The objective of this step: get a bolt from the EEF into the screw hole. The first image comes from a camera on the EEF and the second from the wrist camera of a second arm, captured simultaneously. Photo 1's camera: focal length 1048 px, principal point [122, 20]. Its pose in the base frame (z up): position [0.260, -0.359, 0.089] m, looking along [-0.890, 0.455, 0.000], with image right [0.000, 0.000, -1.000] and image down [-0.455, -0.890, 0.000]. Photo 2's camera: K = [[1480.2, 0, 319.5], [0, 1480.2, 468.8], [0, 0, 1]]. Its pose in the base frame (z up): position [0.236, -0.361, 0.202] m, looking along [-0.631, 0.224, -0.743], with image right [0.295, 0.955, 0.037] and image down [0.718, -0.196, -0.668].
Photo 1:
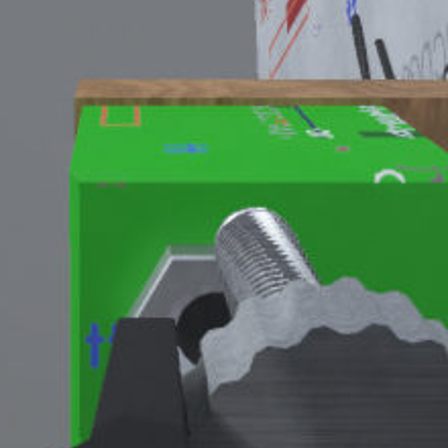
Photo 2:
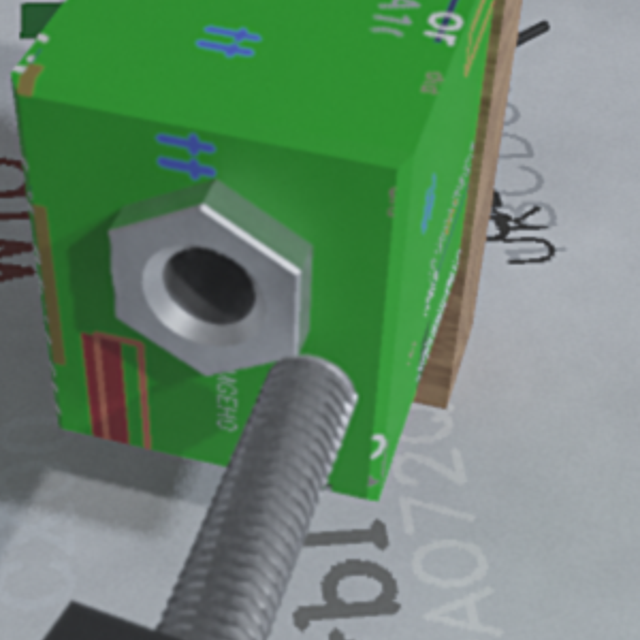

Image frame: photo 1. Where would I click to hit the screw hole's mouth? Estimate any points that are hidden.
[218, 337]
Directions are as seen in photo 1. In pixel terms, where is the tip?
[254, 245]
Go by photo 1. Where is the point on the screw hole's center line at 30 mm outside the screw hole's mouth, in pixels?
[240, 433]
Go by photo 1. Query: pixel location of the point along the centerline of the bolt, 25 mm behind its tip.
[280, 310]
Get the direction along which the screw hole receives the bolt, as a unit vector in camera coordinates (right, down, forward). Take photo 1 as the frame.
[0.00, -0.10, 1.00]
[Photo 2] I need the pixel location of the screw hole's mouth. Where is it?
[203, 296]
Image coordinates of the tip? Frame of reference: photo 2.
[311, 387]
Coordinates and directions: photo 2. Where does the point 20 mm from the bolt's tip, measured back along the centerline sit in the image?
[265, 502]
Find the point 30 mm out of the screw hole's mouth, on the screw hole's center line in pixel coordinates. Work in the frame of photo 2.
[121, 461]
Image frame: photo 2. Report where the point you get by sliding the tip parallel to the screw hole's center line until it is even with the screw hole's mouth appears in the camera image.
[327, 348]
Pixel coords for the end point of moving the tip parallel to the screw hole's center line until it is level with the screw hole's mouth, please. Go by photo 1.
[248, 230]
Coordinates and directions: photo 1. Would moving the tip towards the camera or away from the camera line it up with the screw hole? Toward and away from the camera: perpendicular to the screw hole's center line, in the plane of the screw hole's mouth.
away
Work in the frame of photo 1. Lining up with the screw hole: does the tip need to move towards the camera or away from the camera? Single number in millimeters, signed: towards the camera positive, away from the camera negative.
-15
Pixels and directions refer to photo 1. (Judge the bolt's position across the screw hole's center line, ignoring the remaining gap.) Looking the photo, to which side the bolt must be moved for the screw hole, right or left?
Left
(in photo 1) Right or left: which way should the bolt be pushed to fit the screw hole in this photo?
It should be pushed to the left.
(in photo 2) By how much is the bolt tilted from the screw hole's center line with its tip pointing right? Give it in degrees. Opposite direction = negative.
0
